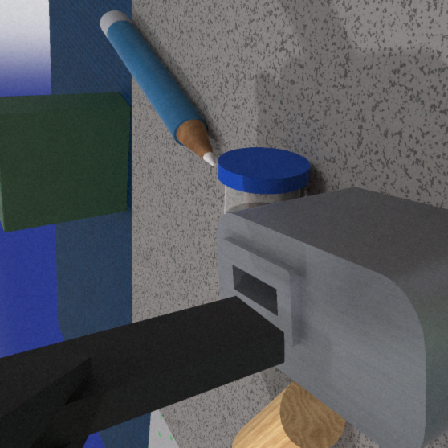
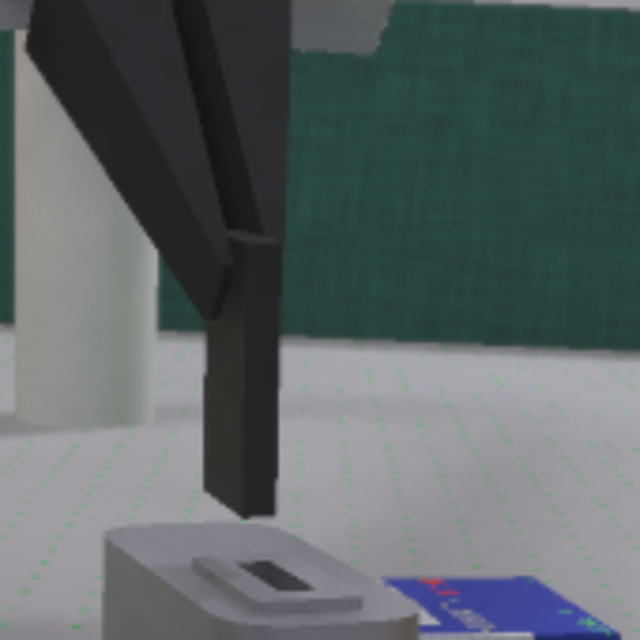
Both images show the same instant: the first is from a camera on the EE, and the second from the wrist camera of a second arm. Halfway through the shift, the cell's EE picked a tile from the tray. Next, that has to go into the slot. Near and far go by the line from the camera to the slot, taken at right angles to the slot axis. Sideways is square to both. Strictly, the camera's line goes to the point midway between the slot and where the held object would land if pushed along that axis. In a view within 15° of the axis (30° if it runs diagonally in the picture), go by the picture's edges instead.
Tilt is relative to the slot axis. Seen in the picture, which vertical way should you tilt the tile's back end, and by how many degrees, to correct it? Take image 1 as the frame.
Down, 3°
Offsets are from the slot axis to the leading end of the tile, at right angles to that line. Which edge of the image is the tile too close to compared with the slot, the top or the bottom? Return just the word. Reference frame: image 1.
bottom
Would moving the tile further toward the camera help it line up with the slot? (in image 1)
No
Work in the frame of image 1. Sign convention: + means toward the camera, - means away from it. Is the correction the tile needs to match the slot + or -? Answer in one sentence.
The correction is -.
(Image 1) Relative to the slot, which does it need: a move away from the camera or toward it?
away
